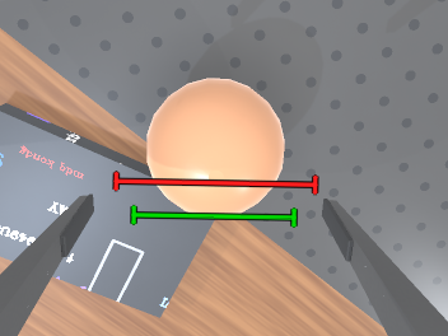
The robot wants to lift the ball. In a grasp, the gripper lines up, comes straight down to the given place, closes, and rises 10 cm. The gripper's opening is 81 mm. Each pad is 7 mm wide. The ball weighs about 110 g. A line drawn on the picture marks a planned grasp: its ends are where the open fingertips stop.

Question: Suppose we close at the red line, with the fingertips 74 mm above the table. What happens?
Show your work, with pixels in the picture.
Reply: Open fingertips: (116, 181) and (315, 184)
Way in: clear.
Between the pads: nothing. They close 4 mm short of it.
Answer: The fingers miss it, and close on air.
